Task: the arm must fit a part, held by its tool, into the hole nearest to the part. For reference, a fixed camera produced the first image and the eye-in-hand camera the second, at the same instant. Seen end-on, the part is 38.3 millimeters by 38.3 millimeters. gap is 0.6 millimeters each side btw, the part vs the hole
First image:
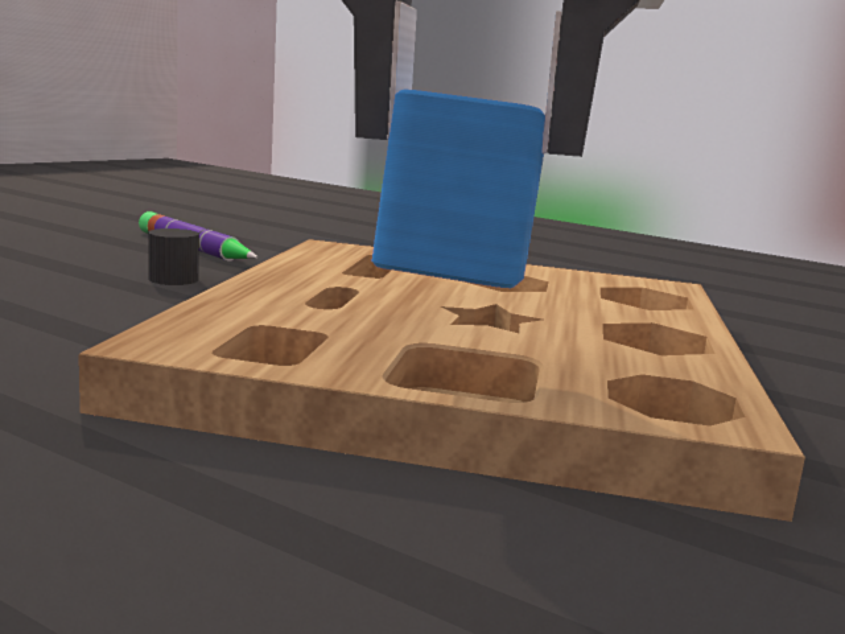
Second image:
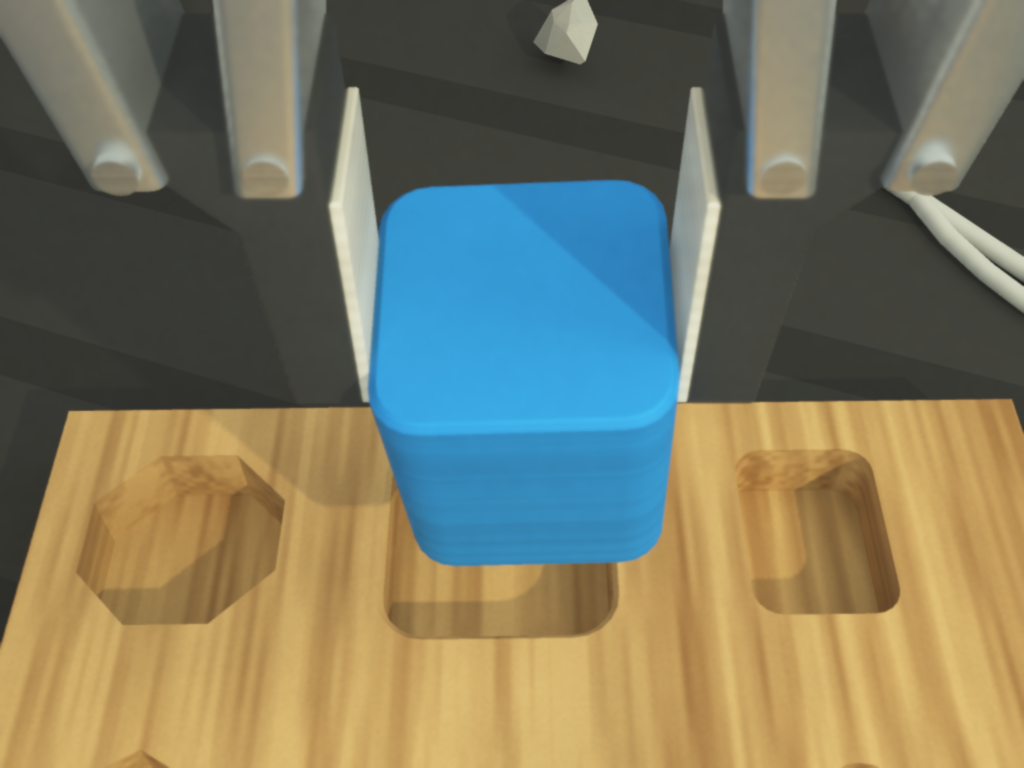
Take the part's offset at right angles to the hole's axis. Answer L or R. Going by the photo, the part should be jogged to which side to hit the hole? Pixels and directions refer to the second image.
L
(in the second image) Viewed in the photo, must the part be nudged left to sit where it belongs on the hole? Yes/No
Yes
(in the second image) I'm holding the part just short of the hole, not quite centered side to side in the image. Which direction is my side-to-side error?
Rightward.
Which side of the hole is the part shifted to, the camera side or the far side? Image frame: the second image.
The camera side, 1.8 mm.
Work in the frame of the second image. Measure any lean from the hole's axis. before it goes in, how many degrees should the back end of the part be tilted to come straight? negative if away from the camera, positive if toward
-8°
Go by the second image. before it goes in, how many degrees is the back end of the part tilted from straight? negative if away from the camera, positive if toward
+8°
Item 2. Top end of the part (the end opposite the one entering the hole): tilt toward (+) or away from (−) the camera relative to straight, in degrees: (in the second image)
8°
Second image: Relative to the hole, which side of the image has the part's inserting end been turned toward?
Right
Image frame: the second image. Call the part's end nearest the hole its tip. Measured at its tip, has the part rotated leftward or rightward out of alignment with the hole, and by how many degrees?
Rightward, 3°
